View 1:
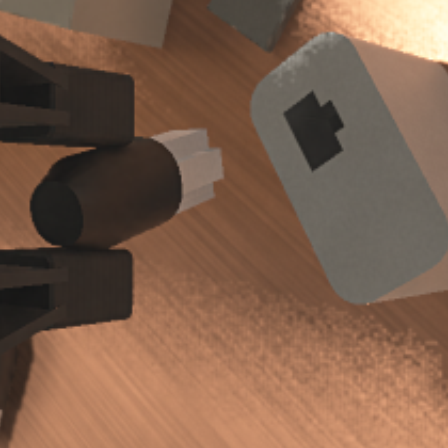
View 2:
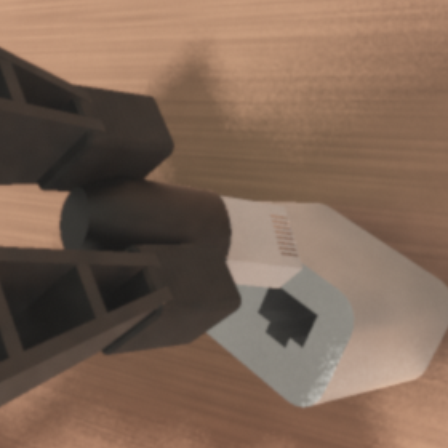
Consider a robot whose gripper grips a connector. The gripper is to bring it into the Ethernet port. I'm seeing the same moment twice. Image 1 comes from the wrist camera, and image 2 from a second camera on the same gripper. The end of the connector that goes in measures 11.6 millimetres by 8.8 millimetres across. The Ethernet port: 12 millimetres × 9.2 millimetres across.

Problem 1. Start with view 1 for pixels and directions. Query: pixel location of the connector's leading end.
(194, 163)

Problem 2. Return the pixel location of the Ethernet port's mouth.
(312, 131)

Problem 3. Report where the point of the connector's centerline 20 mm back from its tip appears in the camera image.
(127, 187)

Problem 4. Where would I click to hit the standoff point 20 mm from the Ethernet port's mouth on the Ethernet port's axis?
(243, 123)

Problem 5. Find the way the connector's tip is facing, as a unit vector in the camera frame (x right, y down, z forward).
[0.49, -0.23, 0.84]

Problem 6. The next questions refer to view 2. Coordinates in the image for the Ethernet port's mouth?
(287, 313)

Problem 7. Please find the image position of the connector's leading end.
(283, 247)

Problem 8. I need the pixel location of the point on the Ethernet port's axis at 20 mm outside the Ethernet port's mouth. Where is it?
(212, 322)

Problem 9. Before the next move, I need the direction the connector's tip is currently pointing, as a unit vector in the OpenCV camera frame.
[0.79, 0.11, 0.61]

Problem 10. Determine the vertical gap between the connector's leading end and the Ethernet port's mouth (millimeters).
14

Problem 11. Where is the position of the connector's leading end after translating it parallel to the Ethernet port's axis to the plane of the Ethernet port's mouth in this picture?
(331, 246)

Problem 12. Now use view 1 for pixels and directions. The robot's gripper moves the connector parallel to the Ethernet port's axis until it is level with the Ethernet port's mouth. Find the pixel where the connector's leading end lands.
(242, 166)

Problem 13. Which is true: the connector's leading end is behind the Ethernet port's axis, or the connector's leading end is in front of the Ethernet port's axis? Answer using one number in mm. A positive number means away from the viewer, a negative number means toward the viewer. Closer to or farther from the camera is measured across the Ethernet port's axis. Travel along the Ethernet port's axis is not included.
14

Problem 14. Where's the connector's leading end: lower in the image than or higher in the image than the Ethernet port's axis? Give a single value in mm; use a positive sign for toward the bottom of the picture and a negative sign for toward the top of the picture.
7

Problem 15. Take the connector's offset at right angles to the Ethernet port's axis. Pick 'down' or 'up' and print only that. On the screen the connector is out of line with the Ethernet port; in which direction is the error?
down

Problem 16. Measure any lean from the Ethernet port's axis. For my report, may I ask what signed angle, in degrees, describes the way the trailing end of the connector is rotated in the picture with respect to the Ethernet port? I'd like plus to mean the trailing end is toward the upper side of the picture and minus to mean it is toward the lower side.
-12°

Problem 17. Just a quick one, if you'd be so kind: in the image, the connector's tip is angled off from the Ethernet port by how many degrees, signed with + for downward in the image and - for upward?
-12°

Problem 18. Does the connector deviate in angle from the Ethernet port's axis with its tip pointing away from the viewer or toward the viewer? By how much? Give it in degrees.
10 degrees away

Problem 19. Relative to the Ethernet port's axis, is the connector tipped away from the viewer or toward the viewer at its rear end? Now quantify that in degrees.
10 degrees toward

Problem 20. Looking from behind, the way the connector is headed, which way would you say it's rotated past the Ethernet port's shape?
Clockwise.

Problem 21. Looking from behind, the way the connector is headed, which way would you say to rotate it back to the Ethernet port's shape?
Counterclockwise.

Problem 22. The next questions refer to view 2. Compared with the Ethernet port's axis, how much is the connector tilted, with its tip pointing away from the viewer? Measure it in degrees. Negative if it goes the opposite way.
-13

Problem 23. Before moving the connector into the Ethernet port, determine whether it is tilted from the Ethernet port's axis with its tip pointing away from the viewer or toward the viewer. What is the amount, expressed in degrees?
13 degrees toward

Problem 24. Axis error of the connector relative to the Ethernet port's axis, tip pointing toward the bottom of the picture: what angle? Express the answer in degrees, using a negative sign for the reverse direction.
8

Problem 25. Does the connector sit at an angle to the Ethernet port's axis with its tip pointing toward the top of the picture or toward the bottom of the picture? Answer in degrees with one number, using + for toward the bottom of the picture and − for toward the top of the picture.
8
